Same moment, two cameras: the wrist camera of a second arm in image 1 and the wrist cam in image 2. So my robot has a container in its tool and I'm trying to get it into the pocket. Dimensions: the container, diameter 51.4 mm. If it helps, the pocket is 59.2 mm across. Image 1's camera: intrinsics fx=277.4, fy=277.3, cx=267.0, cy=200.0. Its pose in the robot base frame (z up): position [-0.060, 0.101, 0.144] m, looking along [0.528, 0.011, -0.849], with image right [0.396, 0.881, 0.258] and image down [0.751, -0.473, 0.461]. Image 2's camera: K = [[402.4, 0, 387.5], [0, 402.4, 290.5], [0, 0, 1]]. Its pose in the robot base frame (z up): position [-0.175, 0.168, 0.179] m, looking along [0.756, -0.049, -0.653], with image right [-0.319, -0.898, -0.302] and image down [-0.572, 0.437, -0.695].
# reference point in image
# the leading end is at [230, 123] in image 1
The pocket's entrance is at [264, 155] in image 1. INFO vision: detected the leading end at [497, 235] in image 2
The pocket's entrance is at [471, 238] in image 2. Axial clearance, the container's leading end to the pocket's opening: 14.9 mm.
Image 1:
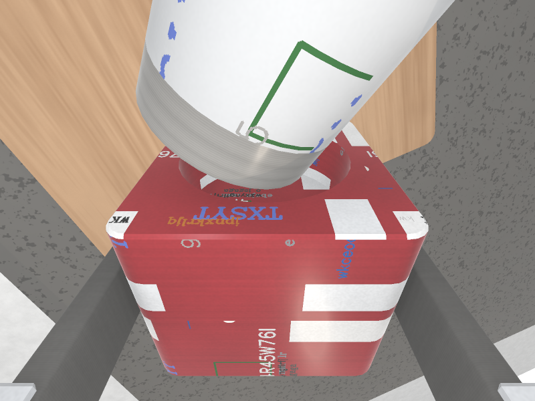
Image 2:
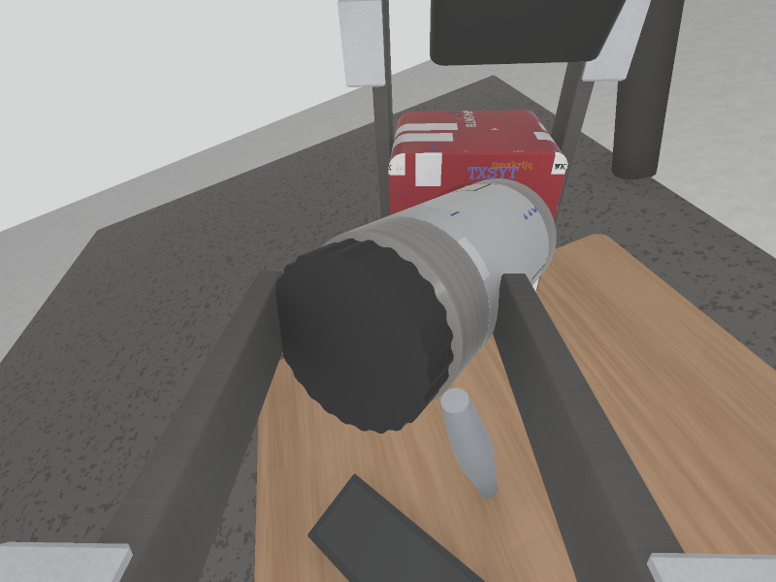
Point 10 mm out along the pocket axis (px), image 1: [264, 127]
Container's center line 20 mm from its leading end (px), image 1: [262, 61]
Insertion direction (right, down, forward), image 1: [0.00, 0.83, 0.56]
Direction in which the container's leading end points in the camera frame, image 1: [-0.47, 0.58, 0.66]
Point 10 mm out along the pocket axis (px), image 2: [472, 249]
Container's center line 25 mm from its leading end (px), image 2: [476, 251]
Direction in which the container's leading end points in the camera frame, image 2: [0.55, -0.35, 0.76]
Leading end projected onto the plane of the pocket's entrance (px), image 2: [493, 219]
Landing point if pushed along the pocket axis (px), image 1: [234, 169]
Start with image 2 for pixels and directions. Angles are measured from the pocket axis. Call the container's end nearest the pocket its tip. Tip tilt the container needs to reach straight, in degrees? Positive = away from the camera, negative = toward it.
-21.7°
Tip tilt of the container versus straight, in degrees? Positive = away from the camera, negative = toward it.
+21.7°
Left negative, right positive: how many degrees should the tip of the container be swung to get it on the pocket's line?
-23.5°
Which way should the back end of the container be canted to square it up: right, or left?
It should be canted right.
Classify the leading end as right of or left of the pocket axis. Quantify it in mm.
12.3 mm right
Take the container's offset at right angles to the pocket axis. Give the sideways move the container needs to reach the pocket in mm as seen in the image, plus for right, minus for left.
-12.3 mm
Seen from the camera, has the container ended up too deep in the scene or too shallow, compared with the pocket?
Too shallow
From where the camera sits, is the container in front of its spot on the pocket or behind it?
in front
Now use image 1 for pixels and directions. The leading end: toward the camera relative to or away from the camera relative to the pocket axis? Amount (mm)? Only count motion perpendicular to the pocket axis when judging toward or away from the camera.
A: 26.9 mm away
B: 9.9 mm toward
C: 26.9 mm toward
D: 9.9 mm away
B
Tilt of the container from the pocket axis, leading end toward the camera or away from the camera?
Away
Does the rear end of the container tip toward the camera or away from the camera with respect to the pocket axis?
Toward
